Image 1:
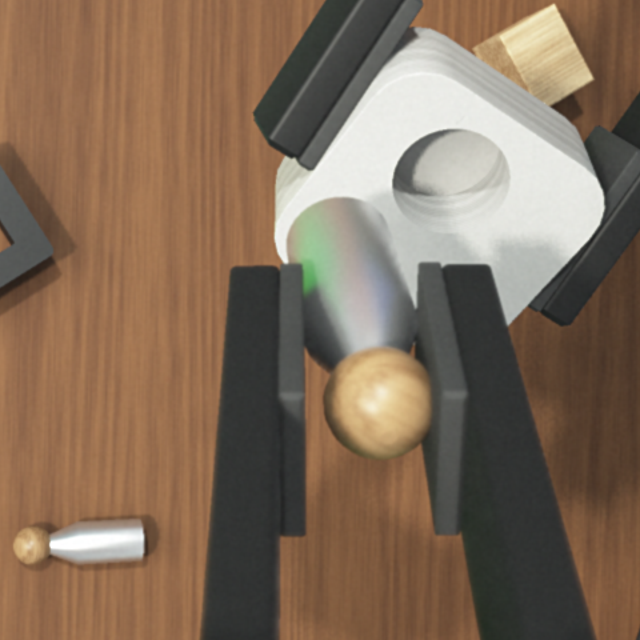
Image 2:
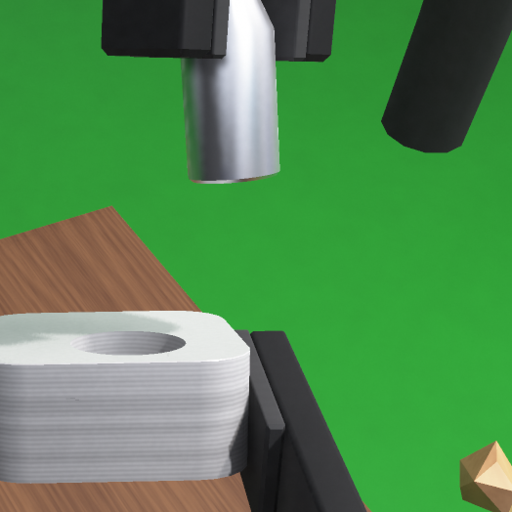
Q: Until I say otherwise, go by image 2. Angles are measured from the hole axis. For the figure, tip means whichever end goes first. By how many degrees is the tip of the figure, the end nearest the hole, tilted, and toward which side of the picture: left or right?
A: 4° to the right
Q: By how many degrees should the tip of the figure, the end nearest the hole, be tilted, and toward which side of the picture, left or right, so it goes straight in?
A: 4° to the left
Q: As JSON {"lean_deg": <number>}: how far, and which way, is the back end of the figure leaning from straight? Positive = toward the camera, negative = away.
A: {"lean_deg": 4}
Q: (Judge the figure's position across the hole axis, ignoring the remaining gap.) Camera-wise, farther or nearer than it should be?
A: Farther
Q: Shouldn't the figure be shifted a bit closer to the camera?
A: Yes
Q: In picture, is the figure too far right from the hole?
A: Yes
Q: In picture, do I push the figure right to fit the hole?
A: No
